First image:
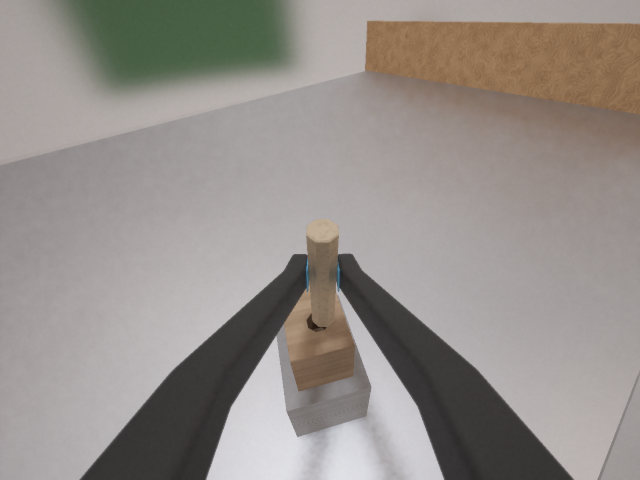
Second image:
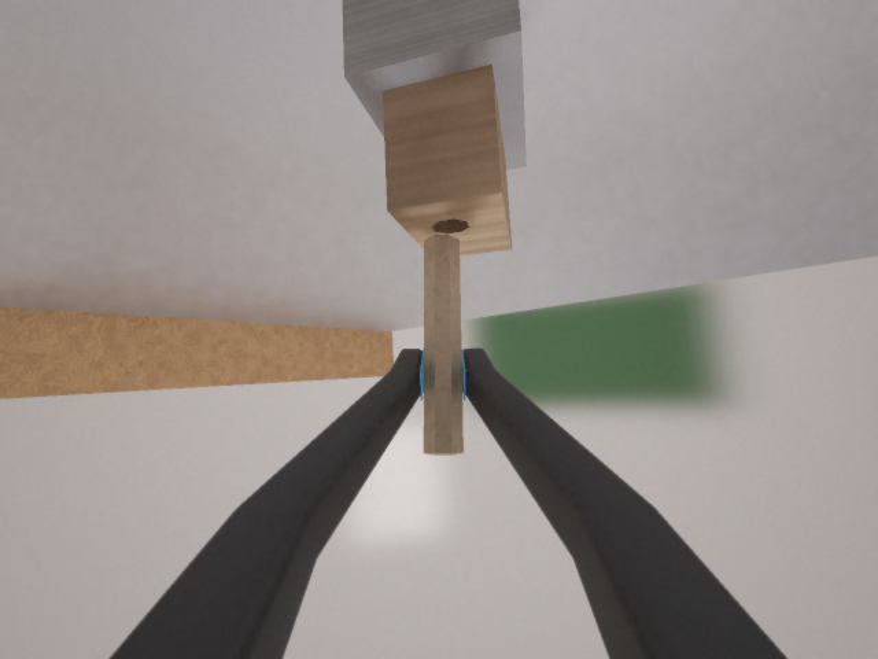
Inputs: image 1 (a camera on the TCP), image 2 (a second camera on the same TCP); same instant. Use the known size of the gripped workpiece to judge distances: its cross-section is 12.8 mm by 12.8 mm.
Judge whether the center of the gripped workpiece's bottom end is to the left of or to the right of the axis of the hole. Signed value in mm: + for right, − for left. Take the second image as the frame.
-3.5
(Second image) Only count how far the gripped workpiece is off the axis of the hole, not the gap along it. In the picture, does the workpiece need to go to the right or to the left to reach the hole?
It needs to go to the right.
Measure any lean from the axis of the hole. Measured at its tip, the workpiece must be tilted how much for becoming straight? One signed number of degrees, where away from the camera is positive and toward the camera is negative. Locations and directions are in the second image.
-6°
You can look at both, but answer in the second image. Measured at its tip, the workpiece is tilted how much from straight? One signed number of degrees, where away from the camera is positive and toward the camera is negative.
+6°
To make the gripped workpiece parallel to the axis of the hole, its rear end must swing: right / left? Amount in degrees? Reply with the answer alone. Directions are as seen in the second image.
2° right
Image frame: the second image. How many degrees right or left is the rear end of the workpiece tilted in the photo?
2° left.
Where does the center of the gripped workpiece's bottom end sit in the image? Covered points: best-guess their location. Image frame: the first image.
[323, 317]
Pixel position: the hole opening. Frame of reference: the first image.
[317, 321]
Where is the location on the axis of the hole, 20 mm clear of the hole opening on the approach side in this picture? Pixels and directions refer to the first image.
[315, 302]
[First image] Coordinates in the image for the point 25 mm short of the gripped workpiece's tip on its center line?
[323, 294]
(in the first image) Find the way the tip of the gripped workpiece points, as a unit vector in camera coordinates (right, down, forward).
[0.01, 0.68, 0.74]
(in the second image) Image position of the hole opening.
[450, 226]
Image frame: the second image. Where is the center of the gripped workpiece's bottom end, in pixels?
[441, 242]
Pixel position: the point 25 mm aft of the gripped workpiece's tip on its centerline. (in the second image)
[442, 308]
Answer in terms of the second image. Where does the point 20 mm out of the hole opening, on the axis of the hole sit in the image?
[453, 279]
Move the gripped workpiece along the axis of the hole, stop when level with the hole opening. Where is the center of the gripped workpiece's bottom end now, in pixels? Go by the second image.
[440, 226]
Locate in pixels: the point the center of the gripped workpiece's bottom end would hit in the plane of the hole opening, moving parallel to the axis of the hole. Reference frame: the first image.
[323, 322]
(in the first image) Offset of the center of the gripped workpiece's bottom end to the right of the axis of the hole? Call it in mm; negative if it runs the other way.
3.5
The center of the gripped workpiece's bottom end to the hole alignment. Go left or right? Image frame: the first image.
left
